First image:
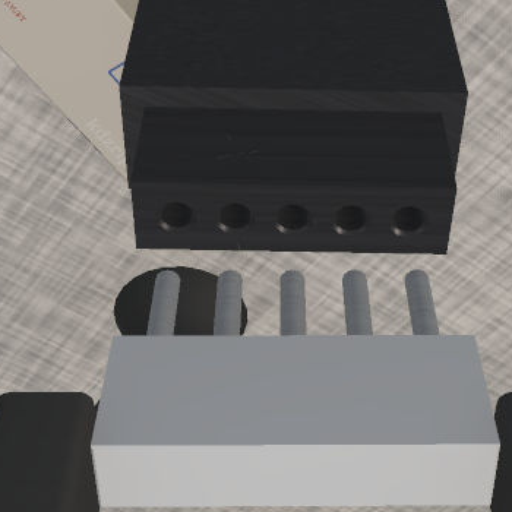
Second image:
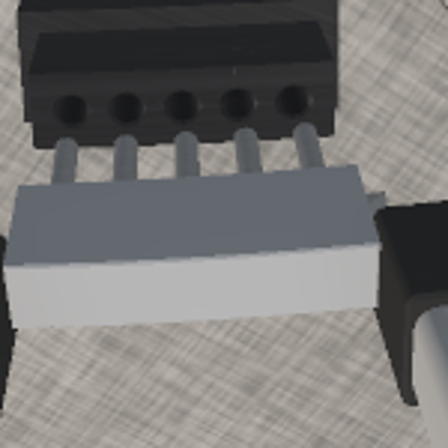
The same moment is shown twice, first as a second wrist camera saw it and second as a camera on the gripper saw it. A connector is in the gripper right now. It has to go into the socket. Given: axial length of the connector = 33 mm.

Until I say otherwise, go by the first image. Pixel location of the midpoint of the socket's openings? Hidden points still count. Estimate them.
x=292, y=219
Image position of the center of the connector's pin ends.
x=292, y=279
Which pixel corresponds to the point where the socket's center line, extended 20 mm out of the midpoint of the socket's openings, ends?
x=293, y=322
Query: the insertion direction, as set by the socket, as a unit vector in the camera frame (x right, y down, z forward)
[0.00, -0.63, 0.78]
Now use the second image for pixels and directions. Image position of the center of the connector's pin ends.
x=185, y=141
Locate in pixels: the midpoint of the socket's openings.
x=182, y=107
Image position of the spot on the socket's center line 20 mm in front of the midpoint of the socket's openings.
x=186, y=167
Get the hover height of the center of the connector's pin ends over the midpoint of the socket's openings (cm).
1.2 cm
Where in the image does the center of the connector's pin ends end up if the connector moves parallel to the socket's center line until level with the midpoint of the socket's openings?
x=183, y=106
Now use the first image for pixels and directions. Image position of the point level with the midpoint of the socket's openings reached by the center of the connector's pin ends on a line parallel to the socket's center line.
x=292, y=219
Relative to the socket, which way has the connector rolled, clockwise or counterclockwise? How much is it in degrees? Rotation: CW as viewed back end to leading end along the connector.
counterclockwise, 1°
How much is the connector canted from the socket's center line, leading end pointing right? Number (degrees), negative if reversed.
0
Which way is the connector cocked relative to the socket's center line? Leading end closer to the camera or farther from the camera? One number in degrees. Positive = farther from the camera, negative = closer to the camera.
6
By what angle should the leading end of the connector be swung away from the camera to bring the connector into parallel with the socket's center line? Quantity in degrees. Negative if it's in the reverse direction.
-6
